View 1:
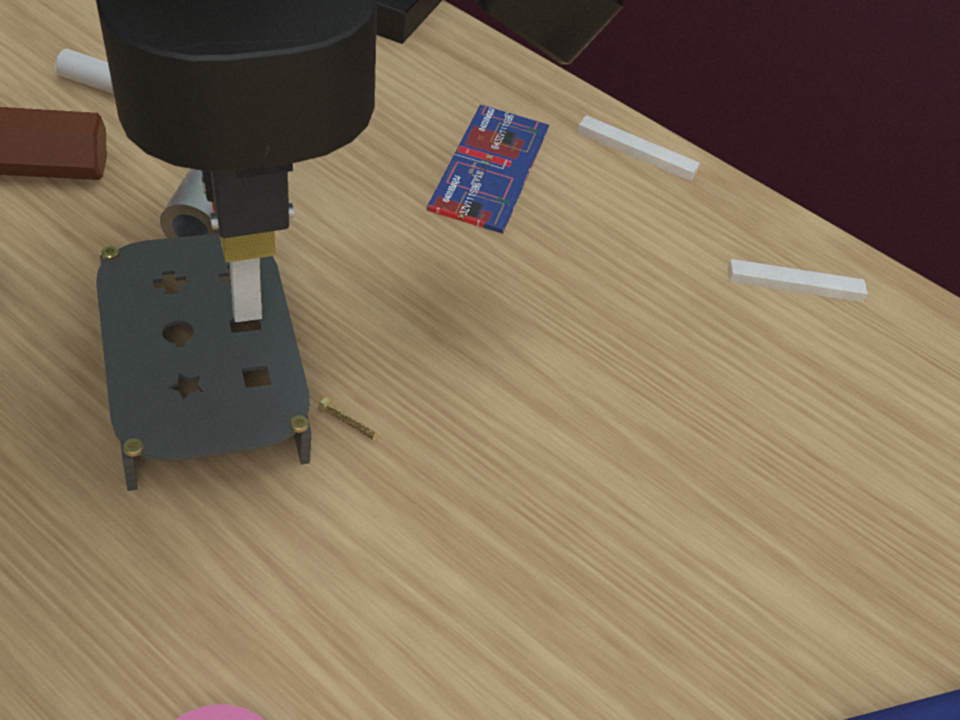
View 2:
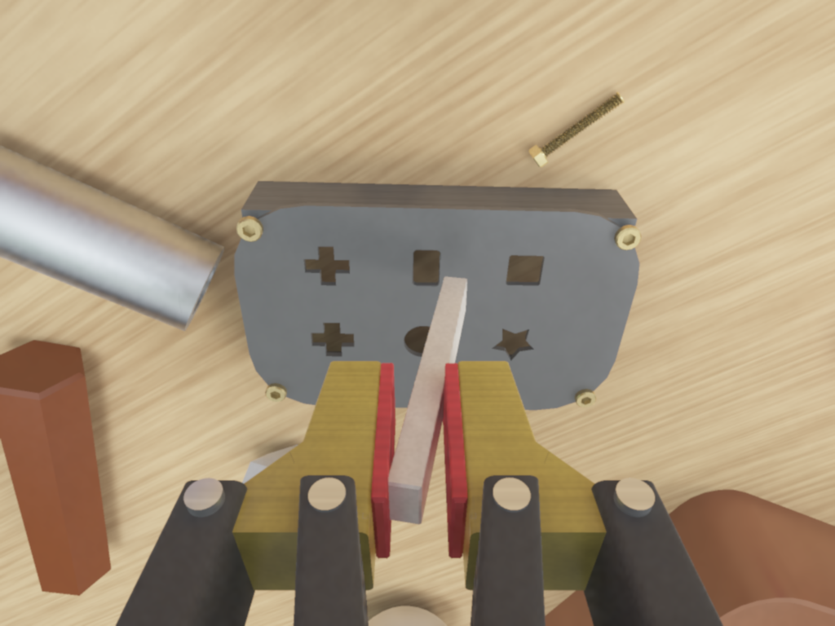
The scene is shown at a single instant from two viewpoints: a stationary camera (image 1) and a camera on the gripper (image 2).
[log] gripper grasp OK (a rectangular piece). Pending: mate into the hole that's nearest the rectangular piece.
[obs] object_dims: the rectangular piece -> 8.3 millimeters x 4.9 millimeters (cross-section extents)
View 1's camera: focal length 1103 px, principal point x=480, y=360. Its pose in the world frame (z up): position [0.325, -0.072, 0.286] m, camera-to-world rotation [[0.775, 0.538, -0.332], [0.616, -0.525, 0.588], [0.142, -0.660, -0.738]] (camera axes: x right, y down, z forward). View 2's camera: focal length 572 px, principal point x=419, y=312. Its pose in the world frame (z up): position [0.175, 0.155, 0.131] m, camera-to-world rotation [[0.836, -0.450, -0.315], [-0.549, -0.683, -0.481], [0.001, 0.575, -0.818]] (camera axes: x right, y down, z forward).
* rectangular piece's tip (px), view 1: x=247, y=316
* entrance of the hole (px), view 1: x=245, y=324
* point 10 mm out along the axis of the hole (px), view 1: x=244, y=302
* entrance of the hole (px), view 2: x=426, y=268
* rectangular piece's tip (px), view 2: x=455, y=293
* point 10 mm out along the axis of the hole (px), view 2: x=426, y=292
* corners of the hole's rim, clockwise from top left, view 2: x=413, y=250, x=440, y=250, x=438, y=286, x=412, y=285
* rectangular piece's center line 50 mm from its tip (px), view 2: x=410, y=478
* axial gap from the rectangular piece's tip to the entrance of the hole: 10 mm
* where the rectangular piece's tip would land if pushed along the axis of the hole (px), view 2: x=453, y=269
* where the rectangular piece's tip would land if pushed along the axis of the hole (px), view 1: x=247, y=338

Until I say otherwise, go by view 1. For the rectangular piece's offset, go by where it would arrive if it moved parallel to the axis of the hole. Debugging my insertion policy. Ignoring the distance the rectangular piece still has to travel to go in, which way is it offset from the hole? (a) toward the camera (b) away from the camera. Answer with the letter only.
a

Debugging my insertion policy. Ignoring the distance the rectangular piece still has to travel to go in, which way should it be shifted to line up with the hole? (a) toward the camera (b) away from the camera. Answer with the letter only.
b

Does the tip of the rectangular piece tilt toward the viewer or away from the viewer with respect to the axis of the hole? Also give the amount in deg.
toward, 10°

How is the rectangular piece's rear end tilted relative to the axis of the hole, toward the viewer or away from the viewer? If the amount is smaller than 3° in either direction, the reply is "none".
away

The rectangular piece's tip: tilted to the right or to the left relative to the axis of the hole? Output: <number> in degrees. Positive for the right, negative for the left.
+1

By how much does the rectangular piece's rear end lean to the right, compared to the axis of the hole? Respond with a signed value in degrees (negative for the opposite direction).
-1
